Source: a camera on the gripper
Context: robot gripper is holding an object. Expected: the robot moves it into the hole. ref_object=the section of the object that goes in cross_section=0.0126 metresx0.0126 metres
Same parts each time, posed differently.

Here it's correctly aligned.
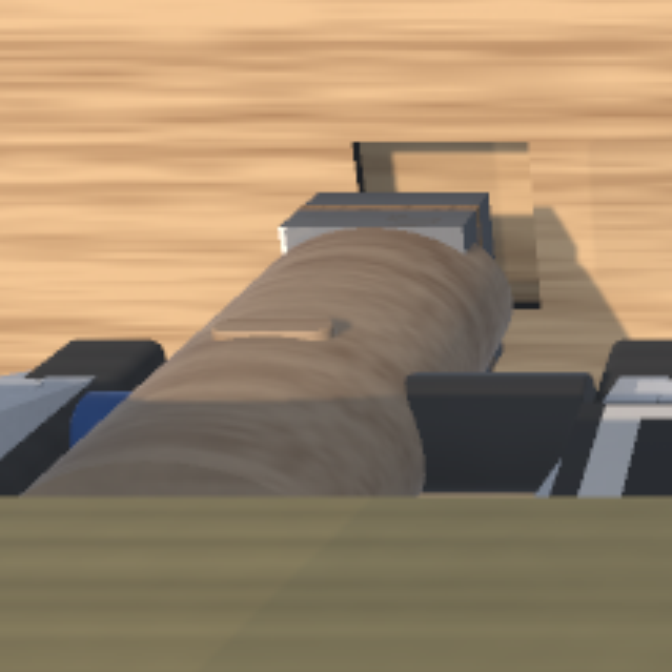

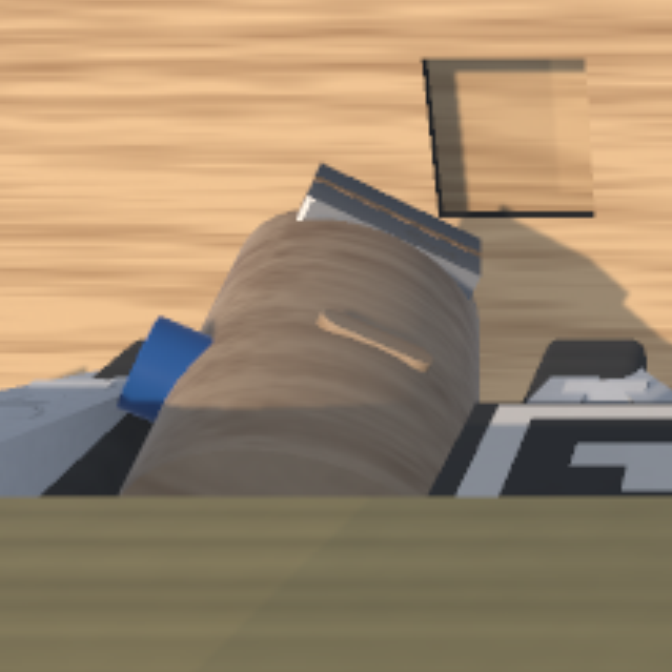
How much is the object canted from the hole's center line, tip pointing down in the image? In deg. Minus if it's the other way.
-0.4

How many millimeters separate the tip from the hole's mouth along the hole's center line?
23.8 mm

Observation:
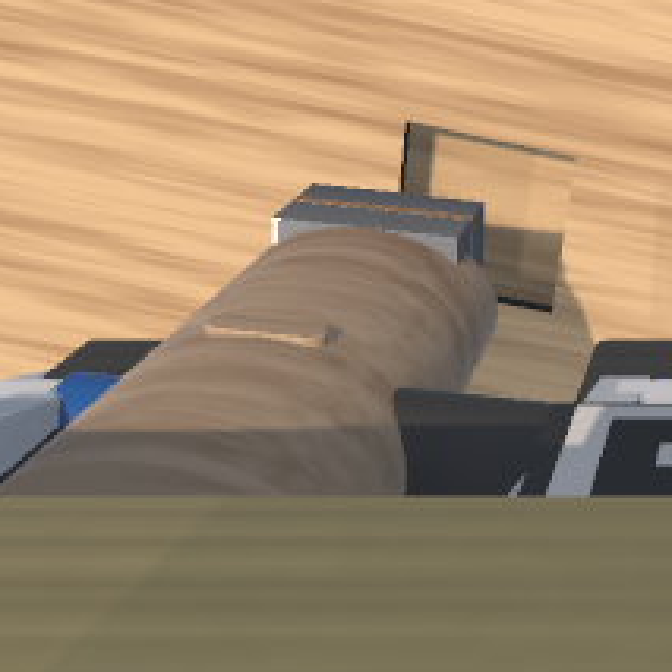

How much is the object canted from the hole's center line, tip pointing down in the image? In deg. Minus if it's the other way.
0.0

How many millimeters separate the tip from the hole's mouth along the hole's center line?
15.3 mm
